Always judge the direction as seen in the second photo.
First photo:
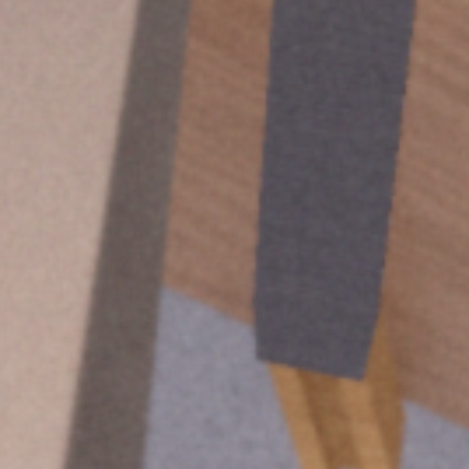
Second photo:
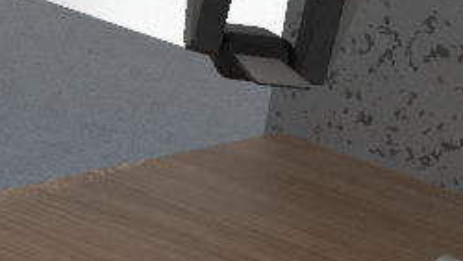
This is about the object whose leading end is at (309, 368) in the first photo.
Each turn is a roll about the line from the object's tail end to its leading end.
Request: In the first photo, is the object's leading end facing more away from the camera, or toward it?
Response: away
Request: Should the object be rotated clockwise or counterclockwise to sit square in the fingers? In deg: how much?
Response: clockwise, 10 deg
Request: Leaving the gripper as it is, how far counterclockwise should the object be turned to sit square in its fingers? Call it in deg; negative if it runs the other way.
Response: -10
